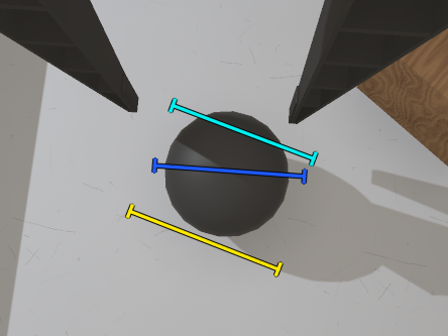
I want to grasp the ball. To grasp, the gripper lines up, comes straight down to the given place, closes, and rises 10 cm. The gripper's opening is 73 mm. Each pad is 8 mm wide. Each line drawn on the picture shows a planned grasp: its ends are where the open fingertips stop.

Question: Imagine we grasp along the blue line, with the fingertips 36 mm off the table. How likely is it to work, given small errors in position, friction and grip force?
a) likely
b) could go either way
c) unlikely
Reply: a
